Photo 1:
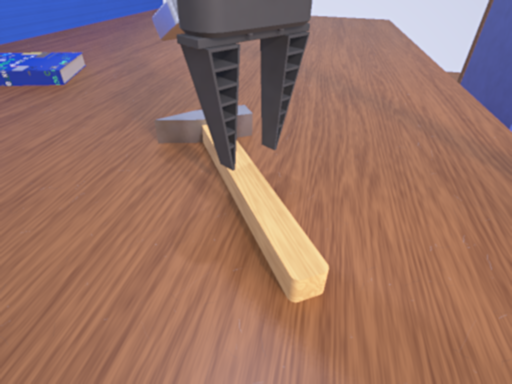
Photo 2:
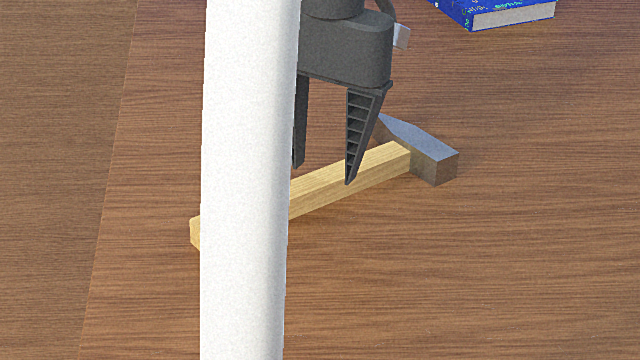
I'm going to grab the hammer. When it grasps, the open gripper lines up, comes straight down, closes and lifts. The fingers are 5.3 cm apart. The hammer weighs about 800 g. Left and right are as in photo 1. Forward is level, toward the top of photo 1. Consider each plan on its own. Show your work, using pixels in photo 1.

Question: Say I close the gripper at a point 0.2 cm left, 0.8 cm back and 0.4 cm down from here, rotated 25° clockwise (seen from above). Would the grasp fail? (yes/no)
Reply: Open fingertips: (219, 169) and (272, 159)
Their height above the table: 3.0 cm
Way in: clear.
Between the pads: nothing. They close 0.7 cm short of it.
Answer: yes

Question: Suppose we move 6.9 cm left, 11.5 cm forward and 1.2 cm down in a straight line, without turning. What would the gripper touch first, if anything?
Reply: Path of the gripper's tip: (249, 156) to (196, 119)
Height above the table: 3.4 cm to 2.2 cm
After 9.0 cm, a finger hits the hammer at (225, 116).
Answer: The hammer

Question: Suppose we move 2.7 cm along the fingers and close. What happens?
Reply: Open fingertips: (229, 190) and (266, 170)
Their height above the table: 0.7 cm
Way in: a finger hits the hammer at (234, 180).
Answer: A finger hits the hammer on the way in.

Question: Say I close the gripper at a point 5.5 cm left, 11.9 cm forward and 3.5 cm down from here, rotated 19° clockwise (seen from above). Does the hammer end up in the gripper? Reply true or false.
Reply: Open fingertips: (190, 138) and (228, 131)
Their height above the table: -0.1 cm
Way in: a finger hits the hammer at (225, 107).
Answer: false

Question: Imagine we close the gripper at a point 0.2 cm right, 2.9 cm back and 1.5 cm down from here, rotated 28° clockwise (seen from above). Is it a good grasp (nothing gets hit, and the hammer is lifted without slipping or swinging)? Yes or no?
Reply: Open fingertips: (222, 190) and (277, 181)
Their height above the table: 1.9 cm
Way in: clear.
The fingers overlap it by 0.4 cm from their tips.
Width at the pads: 2.7 cm
Once gripped, the pads press on it head-on.
Weight: about 800 g
Center of mass: (216, 130), 13.5 cm horizontally from the middle of where it's gripped
That's more twist than the pads can resist.
Answer: No
